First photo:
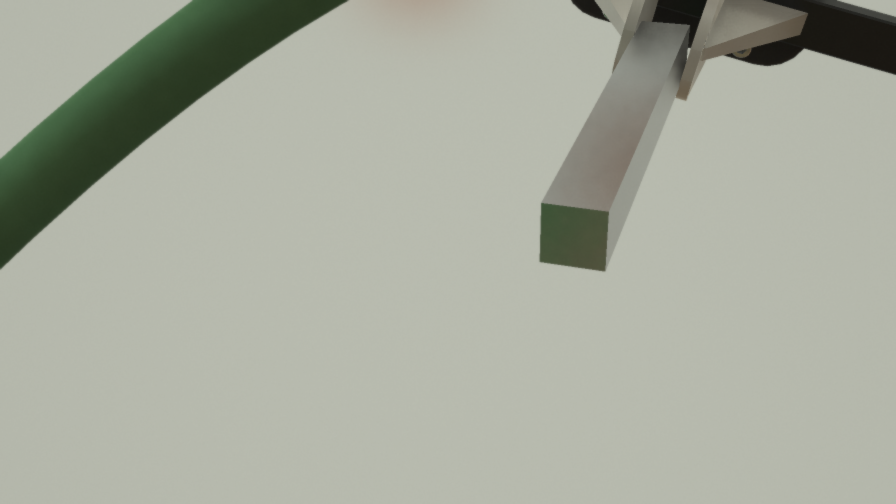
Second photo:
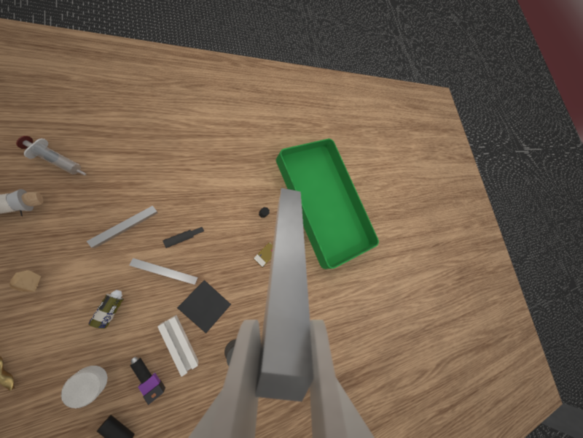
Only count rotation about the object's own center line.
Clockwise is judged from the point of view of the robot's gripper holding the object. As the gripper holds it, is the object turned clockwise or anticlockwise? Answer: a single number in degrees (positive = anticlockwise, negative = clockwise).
-12
